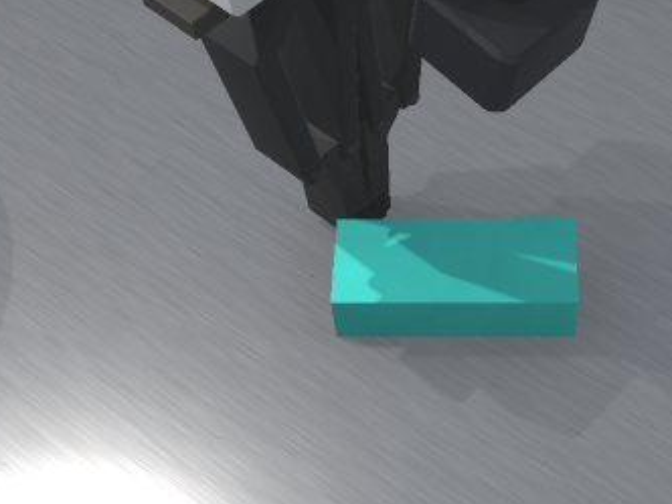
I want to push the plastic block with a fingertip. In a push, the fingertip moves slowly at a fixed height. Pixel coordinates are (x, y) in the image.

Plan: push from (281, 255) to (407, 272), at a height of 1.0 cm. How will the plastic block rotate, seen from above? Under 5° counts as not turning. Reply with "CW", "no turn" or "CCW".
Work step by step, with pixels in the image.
In the image, it goes mostly right.
The center of mass is at (455, 277).
The push's line passes through the center of mass.
Pushing right, through the center of mass, slides it with almost no turn.
Answer: no turn
